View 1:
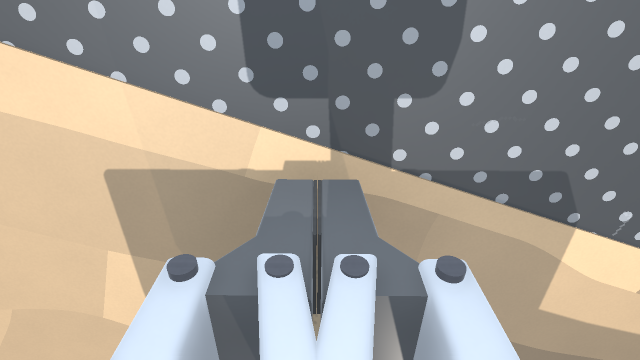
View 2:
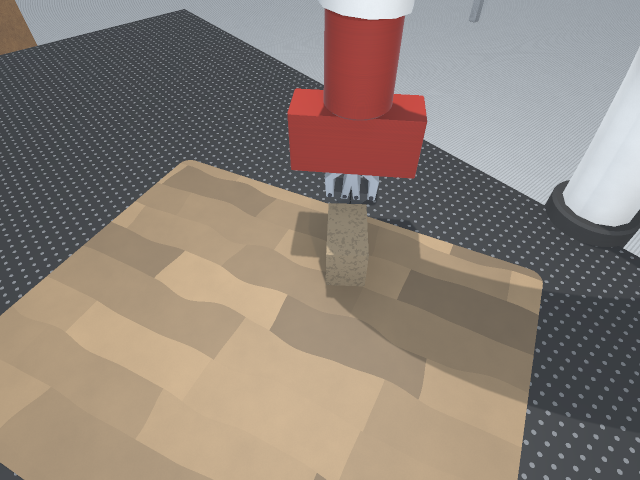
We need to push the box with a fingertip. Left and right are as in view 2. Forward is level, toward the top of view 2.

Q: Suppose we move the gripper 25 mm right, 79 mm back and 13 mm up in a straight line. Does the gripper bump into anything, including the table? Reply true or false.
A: true
